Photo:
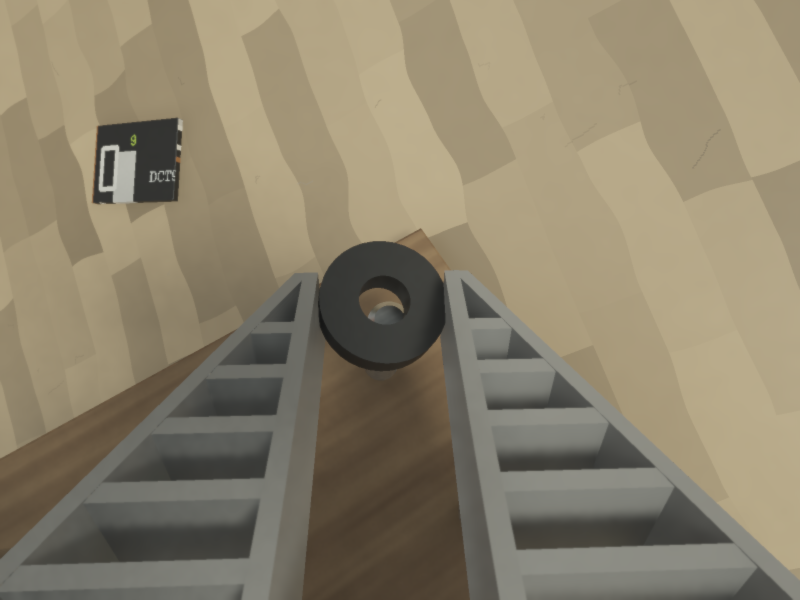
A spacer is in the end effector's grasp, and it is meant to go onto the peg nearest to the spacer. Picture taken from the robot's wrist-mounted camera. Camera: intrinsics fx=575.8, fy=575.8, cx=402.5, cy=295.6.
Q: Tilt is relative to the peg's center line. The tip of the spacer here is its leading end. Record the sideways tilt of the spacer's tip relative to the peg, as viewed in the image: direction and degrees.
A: Left, 7°
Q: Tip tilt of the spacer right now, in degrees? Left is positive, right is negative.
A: +7°
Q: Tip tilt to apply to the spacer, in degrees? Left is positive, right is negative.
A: -7°
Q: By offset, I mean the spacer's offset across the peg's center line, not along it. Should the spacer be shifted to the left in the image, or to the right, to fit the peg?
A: It should be shifted to the right.
